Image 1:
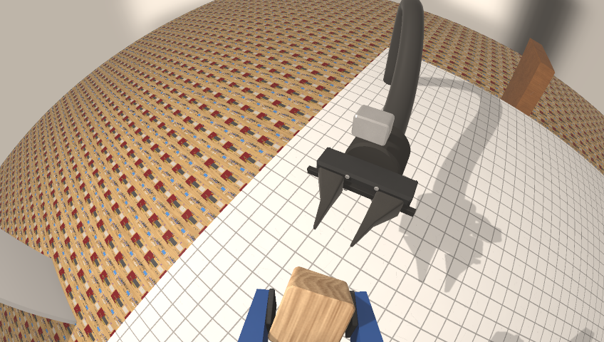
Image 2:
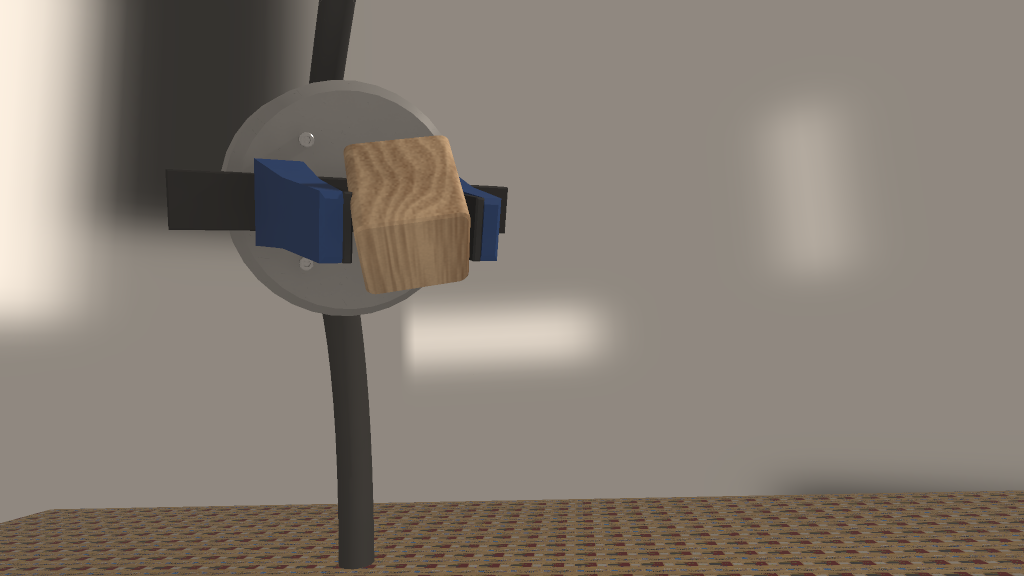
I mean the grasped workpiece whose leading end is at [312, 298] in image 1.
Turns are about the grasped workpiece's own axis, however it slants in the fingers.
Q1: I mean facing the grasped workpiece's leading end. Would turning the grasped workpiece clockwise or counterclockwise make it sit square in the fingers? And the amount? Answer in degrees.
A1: Clockwise, 17 degrees
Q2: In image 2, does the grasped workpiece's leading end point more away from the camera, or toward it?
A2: Toward
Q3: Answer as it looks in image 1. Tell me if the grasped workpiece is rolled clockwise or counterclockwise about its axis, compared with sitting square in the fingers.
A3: Clockwise
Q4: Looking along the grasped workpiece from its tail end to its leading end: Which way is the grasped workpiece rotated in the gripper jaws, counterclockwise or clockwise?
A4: Clockwise
